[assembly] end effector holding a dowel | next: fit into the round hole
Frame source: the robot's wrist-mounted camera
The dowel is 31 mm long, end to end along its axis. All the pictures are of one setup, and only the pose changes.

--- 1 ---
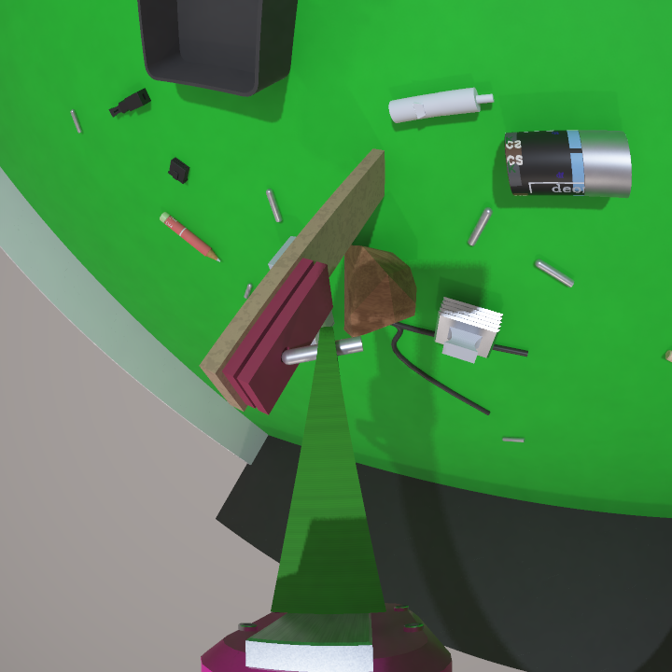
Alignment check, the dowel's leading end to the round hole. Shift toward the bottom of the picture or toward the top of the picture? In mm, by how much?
up, 1.9 mm
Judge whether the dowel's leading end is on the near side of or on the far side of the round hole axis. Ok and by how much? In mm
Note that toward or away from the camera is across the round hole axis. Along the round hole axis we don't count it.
near side, 2.7 mm

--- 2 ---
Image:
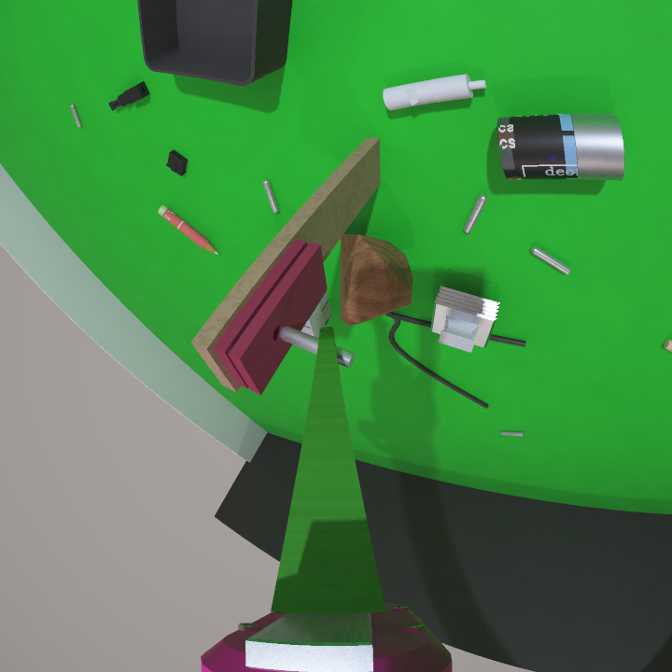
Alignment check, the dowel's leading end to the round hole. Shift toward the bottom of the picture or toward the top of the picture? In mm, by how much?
down, 1.1 mm
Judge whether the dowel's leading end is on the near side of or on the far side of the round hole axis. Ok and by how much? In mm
far side, 1.4 mm

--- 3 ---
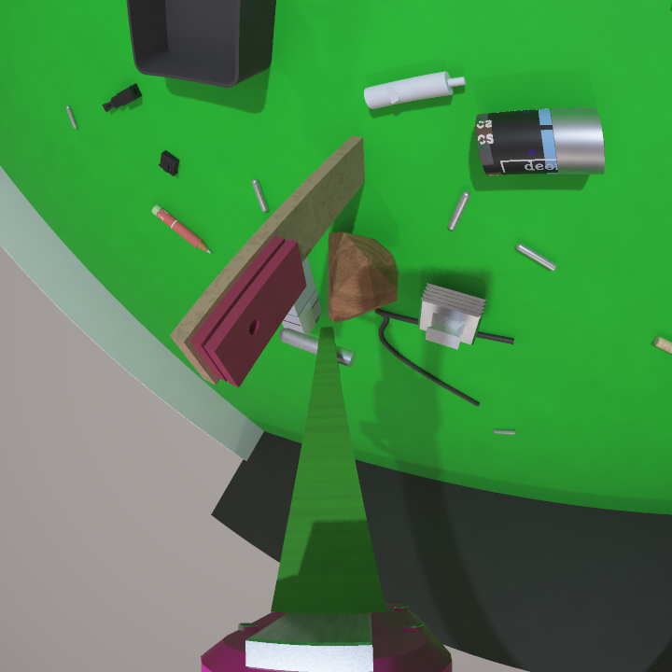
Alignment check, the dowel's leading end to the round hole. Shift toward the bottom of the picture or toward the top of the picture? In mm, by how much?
down, 1.5 mm
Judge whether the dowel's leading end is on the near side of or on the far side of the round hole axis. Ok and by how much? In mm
far side, 2.1 mm

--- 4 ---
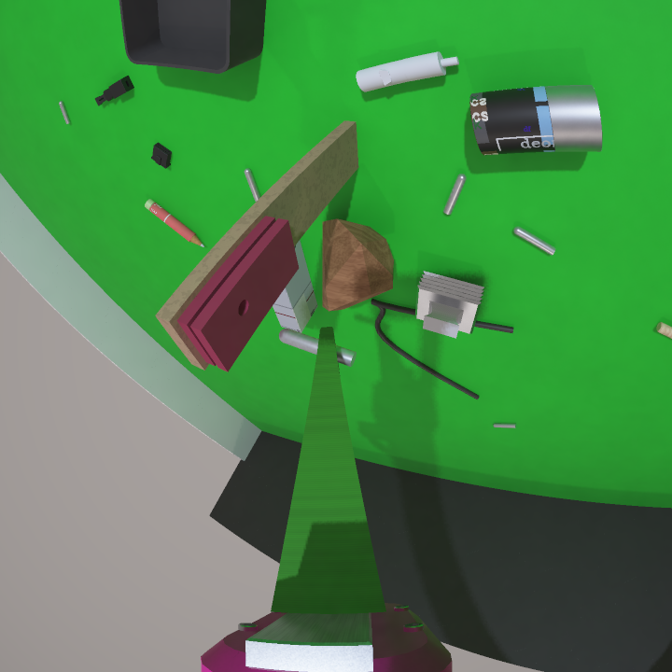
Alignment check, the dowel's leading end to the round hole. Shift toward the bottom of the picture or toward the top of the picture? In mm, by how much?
up, 4.8 mm
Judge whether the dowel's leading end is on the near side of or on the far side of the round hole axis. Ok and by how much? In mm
far side, 9.7 mm

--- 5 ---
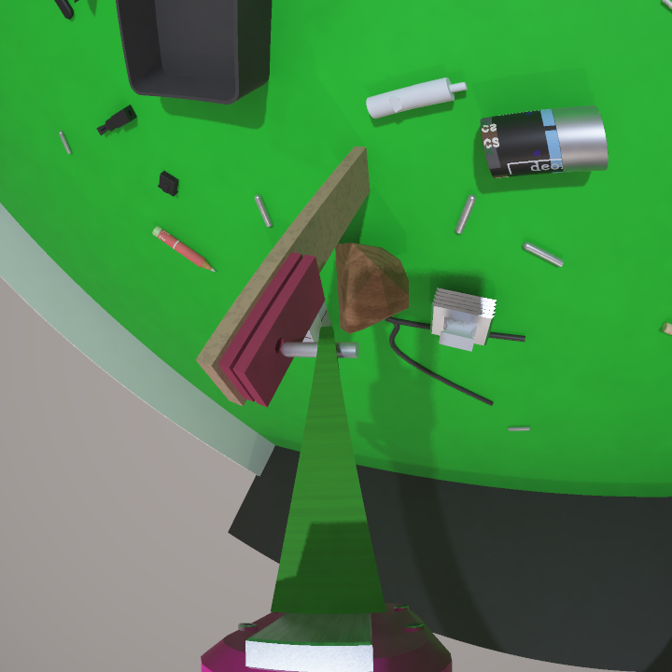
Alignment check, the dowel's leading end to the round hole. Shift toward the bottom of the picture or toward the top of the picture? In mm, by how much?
up, 1.2 mm
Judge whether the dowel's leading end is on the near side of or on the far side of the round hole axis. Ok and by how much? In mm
near side, 0.5 mm

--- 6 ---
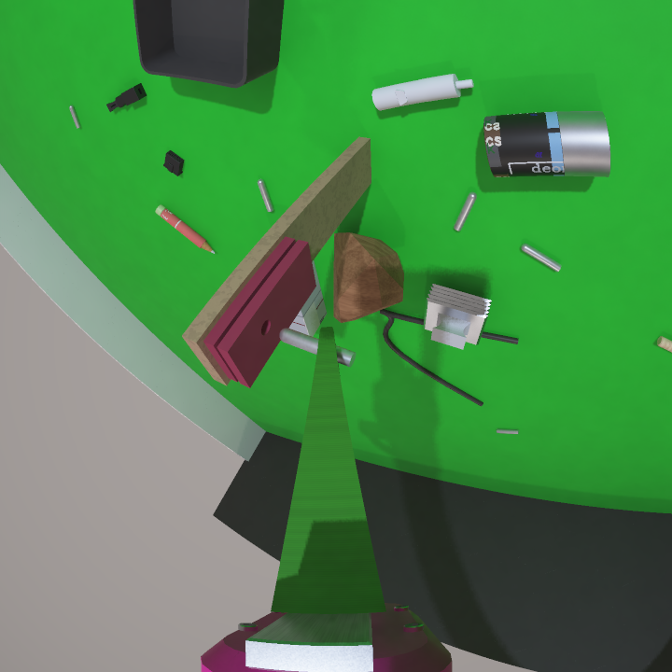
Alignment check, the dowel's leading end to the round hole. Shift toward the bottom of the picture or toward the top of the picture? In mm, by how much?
0.0 mm
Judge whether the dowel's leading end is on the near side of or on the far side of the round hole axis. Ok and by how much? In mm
0.0 mm

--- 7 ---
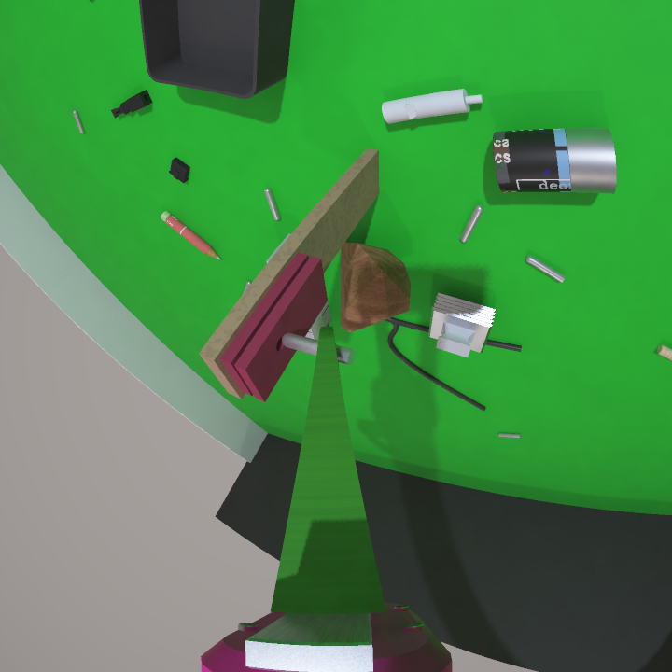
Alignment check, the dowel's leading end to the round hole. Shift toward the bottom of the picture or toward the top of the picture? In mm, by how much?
down, 2.3 mm
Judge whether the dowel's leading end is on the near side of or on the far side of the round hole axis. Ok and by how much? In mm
near side, 2.6 mm

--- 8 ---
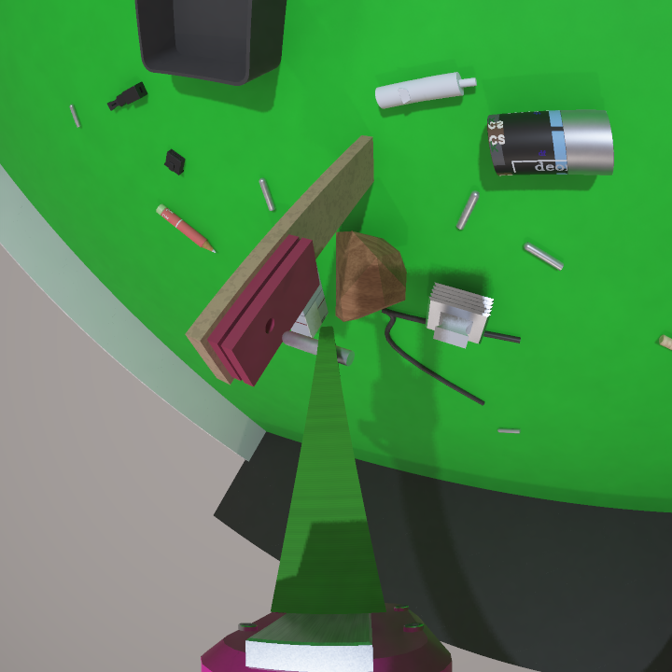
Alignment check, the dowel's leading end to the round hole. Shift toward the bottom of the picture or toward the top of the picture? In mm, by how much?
up, 1.9 mm
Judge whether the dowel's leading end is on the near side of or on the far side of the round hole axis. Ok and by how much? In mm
far side, 4.1 mm
